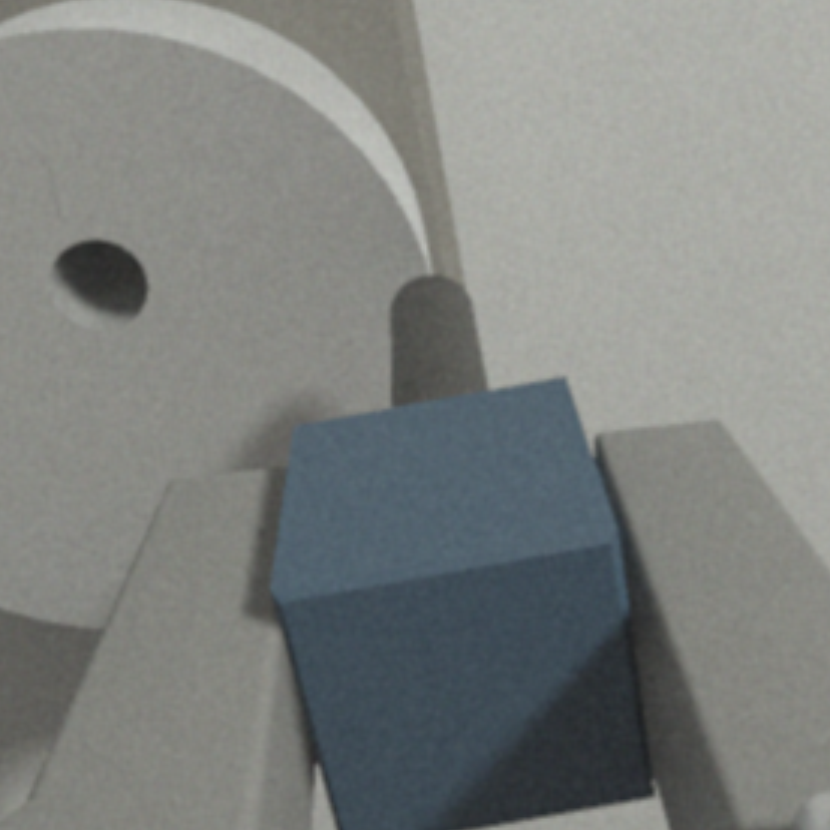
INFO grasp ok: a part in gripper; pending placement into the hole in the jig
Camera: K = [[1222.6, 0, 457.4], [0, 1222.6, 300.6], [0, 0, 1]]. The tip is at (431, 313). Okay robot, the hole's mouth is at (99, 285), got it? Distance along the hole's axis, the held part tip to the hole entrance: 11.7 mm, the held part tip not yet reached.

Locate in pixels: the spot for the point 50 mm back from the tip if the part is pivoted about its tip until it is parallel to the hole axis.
(481, 614)
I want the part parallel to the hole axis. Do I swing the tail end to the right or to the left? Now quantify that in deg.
right, 1°
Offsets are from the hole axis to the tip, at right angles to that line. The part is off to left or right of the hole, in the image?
Right
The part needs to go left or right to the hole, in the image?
Left
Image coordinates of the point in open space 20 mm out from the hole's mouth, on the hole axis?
(57, 361)
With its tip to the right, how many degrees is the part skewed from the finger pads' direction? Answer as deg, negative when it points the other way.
0
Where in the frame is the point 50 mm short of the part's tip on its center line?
(464, 617)
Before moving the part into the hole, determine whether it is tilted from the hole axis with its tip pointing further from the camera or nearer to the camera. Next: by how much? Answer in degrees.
0°
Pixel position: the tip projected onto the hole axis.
(76, 327)
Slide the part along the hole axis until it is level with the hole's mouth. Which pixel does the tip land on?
(425, 273)
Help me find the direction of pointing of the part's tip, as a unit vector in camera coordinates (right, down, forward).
[-0.06, -0.37, 0.93]
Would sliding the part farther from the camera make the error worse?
No
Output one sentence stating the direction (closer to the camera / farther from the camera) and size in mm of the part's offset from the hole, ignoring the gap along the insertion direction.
The part is 8.3 mm closer to the camera.
